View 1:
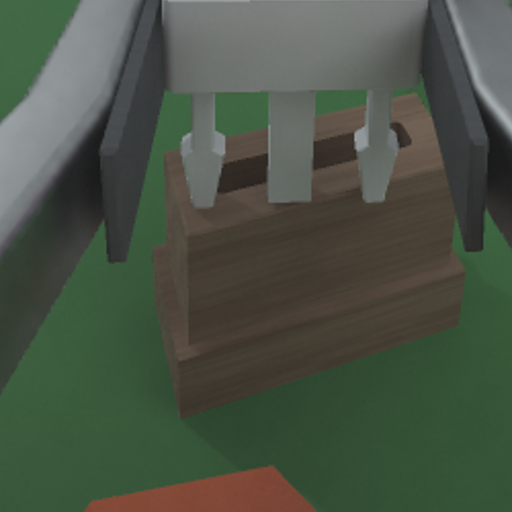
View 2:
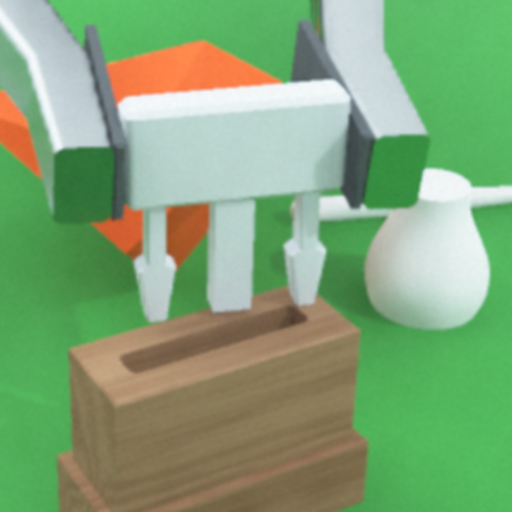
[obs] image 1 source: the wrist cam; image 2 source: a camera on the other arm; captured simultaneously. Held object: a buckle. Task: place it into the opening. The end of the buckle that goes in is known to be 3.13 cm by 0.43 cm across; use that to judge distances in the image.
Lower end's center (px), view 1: [288, 193]
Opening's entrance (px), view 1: [313, 155]
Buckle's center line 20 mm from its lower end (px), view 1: [292, 85]
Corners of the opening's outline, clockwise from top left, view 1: [207, 167], [400, 120], [414, 144], [216, 195]
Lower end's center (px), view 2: [229, 305]
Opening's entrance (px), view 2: [215, 337]
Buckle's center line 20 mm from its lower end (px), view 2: [231, 199]
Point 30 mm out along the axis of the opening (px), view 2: [219, 170]
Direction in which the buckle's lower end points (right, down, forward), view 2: [0.01, 0.90, 0.43]
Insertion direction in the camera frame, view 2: [0.01, 0.90, 0.43]
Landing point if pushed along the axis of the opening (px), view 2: [228, 309]
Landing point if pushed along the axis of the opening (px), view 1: [288, 196]
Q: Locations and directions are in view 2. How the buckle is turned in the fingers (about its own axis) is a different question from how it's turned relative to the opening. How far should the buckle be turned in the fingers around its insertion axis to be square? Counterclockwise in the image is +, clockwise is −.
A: -2°
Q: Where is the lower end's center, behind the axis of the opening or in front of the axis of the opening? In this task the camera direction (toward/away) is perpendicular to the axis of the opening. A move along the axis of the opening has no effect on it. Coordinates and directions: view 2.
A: Behind
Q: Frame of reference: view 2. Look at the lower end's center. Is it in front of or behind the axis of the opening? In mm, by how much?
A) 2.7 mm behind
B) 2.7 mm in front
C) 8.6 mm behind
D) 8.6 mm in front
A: C
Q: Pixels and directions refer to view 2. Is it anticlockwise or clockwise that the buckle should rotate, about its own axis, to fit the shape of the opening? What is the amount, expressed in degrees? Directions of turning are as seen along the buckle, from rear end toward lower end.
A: 16 degrees anticlockwise
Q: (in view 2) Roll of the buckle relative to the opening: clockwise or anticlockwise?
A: Clockwise
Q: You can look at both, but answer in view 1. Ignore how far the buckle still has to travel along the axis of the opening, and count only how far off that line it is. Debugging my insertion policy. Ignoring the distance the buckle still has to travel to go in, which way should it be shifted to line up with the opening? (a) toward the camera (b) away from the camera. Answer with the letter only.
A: b
